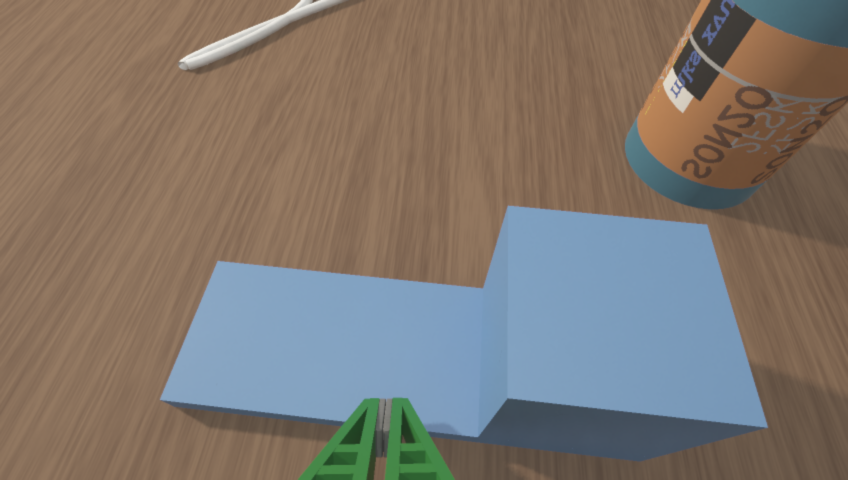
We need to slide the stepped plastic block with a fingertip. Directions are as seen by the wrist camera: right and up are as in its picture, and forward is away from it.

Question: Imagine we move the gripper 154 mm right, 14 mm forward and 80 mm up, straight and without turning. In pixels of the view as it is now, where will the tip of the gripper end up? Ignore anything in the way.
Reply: [838, 161]

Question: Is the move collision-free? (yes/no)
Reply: no

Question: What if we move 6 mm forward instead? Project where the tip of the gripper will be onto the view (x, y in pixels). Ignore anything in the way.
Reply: [388, 403]
